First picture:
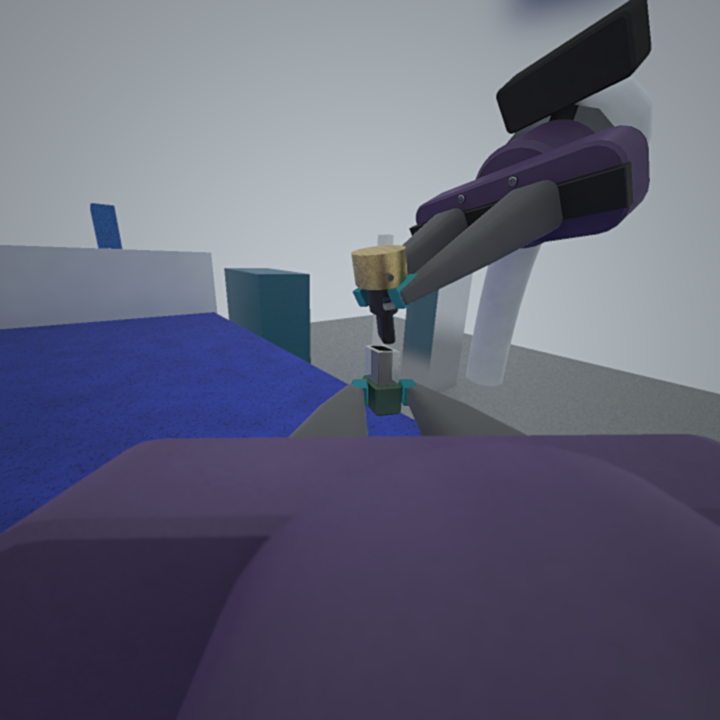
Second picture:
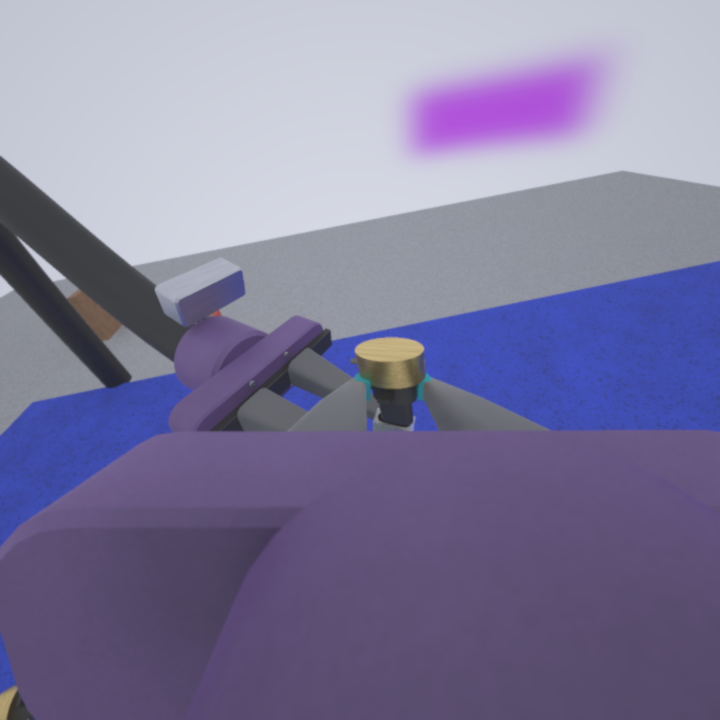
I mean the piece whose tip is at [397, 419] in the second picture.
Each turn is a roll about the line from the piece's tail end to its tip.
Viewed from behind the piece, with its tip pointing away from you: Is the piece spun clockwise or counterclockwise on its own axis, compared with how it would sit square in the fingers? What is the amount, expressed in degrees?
25° clockwise
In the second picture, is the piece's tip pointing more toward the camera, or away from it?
Away
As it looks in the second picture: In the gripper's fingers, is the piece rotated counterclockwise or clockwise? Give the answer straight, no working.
Clockwise
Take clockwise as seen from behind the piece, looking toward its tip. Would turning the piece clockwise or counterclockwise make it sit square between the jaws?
Counterclockwise
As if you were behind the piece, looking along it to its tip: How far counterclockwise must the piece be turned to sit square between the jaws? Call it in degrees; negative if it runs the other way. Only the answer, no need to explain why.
+25
